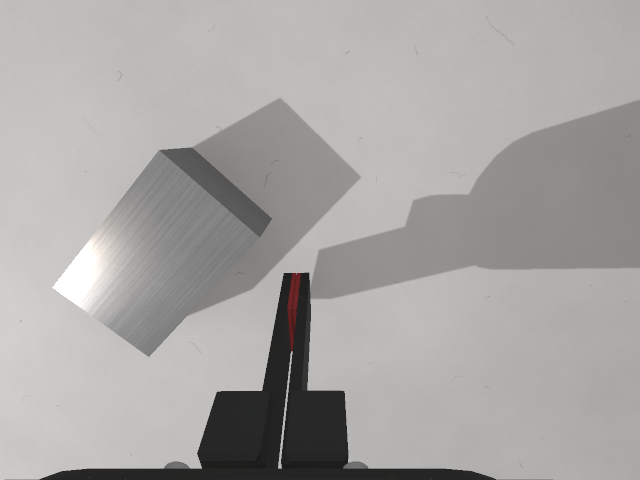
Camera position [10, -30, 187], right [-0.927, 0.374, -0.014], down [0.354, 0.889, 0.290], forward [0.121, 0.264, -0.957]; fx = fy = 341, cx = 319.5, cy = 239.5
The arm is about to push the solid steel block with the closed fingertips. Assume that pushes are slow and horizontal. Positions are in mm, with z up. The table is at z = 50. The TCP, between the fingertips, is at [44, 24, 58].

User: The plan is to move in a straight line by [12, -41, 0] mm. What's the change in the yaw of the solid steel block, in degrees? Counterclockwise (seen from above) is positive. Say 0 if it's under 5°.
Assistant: 28
